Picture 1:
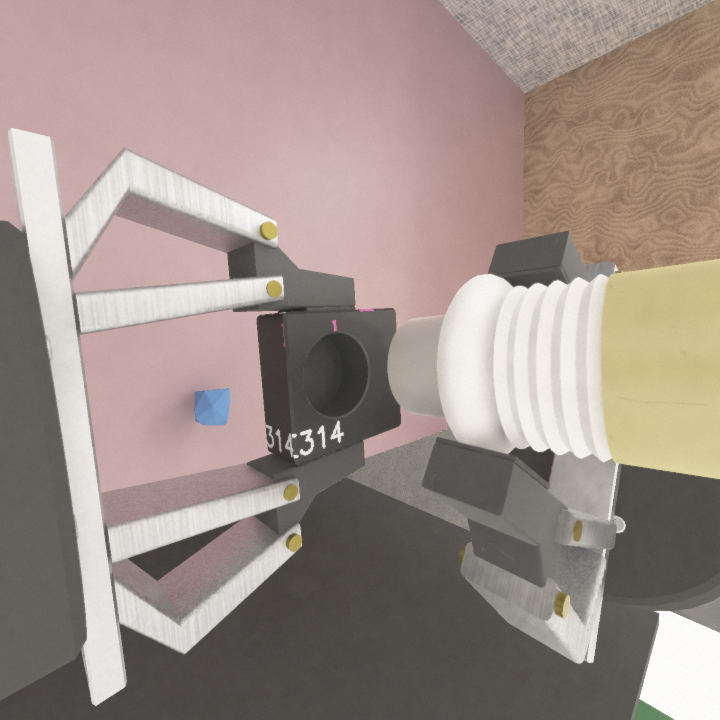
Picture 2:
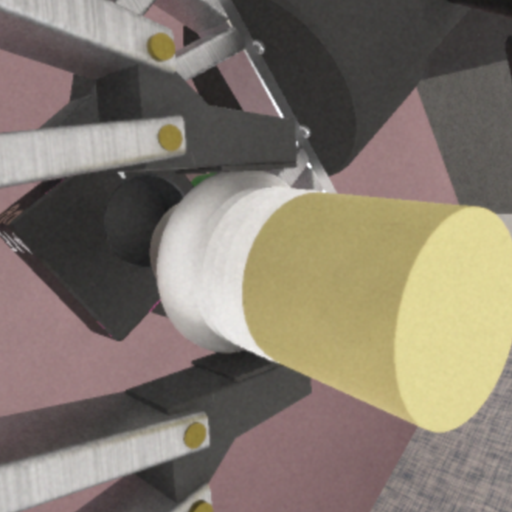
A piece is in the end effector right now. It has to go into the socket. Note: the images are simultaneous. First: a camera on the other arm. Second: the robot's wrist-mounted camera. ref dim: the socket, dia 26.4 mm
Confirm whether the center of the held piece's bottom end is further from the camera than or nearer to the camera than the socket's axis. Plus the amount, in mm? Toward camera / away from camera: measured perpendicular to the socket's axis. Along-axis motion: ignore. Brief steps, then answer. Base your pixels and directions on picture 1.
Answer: Picture 1: tip at (415, 366), socket at (339, 375)
Picture 2: tip at (194, 248), socket at (150, 221)
Let g be the gap along the axis, d the offset away from picture 1's camera, and s the offset downward in picture 1
s ≈ -4.6 mm
In picture 1 it looks 19.9 mm out along the axis: 0.65 g + 0.76 d + 0.02 s = 19.9
In picture 2 it looks 10.9 mm out along the axis: 0.49 g - 0.75 d - 0.45 s = 10.9
Solving: g = 25.2 mm, d = 4.7 mm
Final answer: Further, 4.7 mm
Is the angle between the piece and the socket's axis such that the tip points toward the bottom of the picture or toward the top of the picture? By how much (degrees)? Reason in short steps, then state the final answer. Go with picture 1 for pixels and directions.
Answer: Tip at (415, 366)
50 mm back along its center line: (660, 367)
If it were straight, that would be at (658, 383)
The difference has a component of 16.7 px toward the top of the picture
At about 5.92 px/mm, that's 16.7 / 5.92 = 2.8 mm
Its tail end leans asin(2.8 / 50) = 3° that way, so its tip points toward the bottom of the picture
Final answer: Down, 3 degrees
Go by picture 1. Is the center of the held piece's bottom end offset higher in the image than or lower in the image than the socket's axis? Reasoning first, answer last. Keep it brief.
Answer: Tip at (415, 366), socket at (339, 375)
Gap along the axis ≈ 25.4 mm
Pushed straight in, it lands at (351, 361)
Its miss has a component of 14.6 px toward the top of the picture
Scale that way ≈ 3.16 px/mm
Offset = 14.6 / 3.16 = 4.6 mm
Final answer: Higher
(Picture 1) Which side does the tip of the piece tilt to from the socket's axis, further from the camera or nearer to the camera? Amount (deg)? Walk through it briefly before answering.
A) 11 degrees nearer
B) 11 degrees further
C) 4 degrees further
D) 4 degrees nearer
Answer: Tip at (415, 366)
50 mm back along its center line: (660, 367)
If it were straight, that would be at (658, 383)
The difference has a component of 3.4 px further from the camera
At about 0.94 px/mm, that's 3.4 / 0.94 = 3.6 mm
Its tail end leans asin(3.6 / 50) = 4° that way, so its tip points nearer to the camera
Final answer: D
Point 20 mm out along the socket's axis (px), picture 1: (387, 380)
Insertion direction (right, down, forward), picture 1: [-0.68, -0.03, 0.74]
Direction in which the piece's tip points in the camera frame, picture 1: [-0.73, 0.02, 0.68]
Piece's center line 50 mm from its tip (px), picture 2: (335, 285)
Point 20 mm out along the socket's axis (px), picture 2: (189, 222)
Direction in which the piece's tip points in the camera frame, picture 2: [-0.69, -0.10, 0.72]
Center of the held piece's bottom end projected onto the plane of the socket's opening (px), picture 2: (144, 243)
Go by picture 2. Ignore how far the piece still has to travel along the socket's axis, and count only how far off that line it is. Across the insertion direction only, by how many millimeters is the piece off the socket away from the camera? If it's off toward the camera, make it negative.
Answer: -1.3 mm
